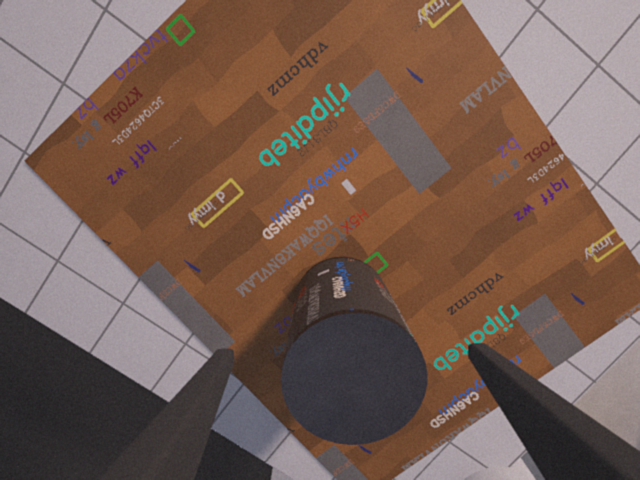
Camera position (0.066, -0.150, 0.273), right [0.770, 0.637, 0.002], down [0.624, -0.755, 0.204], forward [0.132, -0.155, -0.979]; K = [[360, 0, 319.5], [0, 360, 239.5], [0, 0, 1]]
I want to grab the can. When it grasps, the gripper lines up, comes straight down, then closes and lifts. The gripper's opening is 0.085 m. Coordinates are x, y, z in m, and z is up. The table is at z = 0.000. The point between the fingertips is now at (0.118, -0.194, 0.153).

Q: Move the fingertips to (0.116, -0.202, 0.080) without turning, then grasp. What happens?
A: It slips out as the fingers close.
